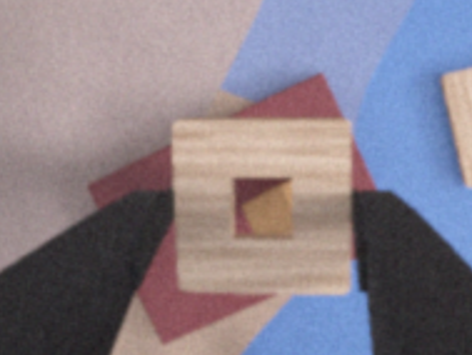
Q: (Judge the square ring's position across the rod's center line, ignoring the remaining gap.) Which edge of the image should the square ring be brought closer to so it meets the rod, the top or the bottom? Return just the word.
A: bottom
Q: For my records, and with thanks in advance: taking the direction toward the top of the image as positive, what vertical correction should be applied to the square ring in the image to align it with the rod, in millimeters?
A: -4.5 mm
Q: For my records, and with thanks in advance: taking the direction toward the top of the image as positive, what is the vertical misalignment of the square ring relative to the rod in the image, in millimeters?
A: +4.5 mm
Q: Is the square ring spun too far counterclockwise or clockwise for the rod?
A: Clockwise
